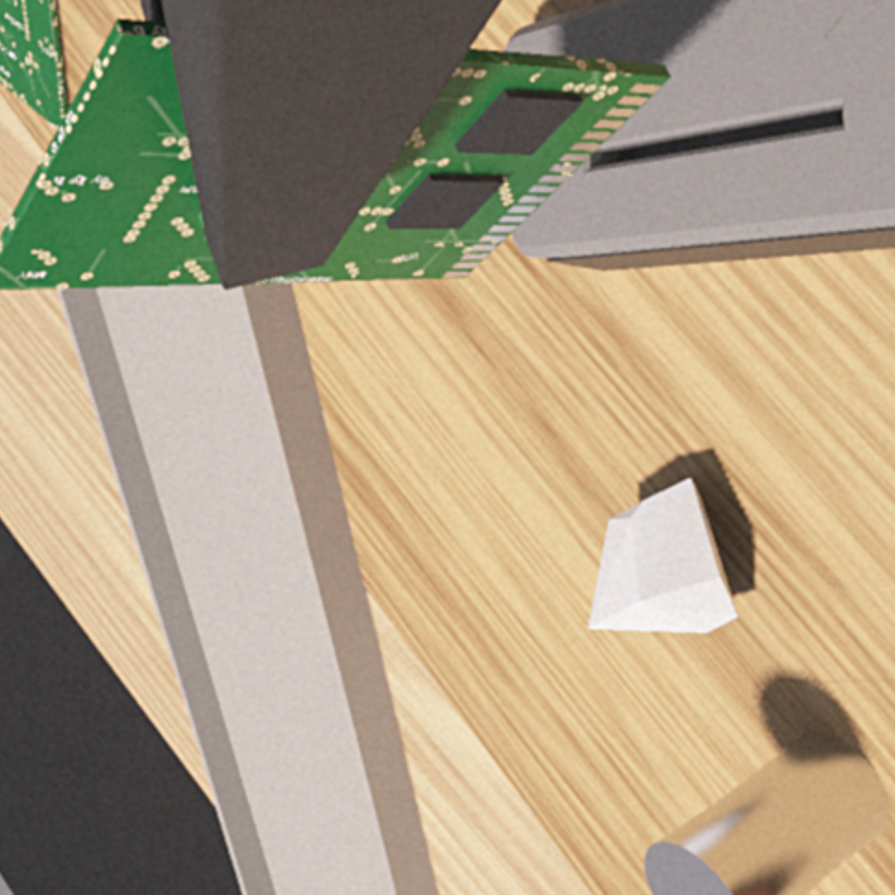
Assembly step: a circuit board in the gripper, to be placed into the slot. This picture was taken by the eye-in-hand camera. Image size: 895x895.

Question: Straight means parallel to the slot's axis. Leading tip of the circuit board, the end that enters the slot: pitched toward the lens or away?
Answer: Away

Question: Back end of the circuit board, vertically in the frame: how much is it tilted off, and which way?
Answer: 2°, up

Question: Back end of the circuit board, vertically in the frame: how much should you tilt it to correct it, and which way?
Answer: 2°, down

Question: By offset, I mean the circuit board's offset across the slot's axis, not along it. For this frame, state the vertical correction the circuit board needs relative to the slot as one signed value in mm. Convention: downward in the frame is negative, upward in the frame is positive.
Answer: +5 mm

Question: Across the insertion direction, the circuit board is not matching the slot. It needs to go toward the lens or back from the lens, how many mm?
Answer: Toward the lens, 3 mm.

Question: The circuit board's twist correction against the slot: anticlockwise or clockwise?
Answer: The twist correction is clockwise.
